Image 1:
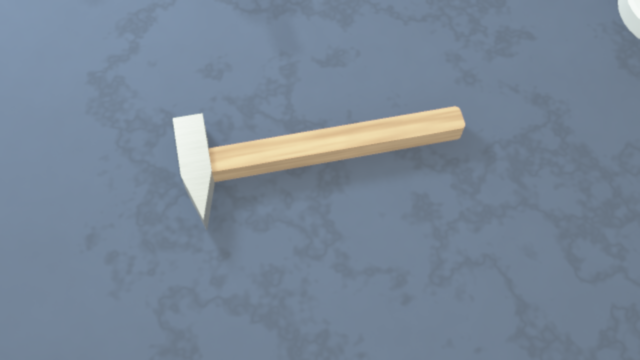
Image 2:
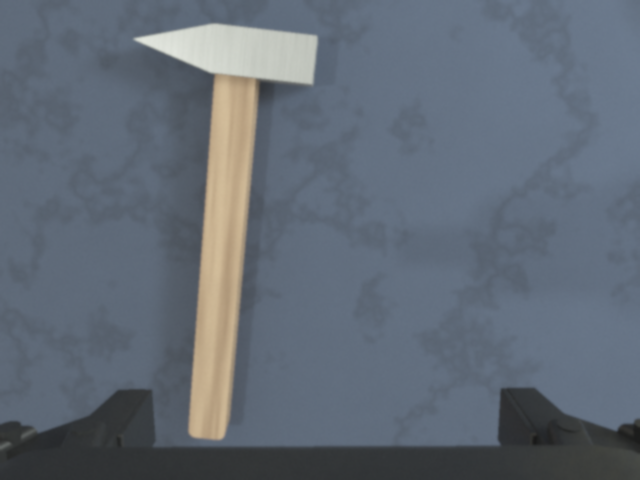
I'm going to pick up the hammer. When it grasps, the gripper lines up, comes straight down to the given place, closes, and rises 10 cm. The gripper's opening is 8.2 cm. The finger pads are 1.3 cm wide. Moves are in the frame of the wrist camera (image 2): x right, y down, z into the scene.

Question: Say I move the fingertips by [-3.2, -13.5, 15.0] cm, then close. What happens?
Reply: A finger hits the hammer on the way in.

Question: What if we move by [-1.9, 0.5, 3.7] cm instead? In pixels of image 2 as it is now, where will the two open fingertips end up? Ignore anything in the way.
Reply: [126, 394] and [398, 393]
